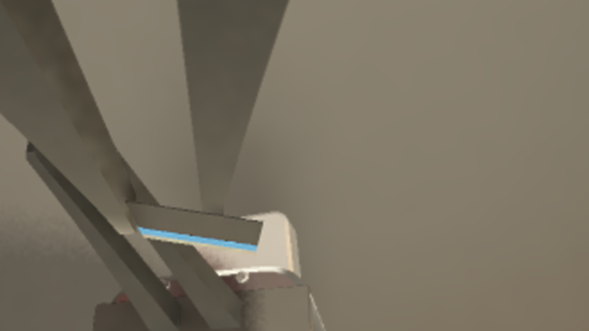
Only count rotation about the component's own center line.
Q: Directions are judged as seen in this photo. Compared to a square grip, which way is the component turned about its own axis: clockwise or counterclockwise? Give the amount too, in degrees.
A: 11 degrees clockwise
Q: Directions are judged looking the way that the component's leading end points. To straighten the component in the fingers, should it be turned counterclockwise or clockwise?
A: Counterclockwise
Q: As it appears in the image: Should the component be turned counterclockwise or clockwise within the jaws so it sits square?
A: Counterclockwise
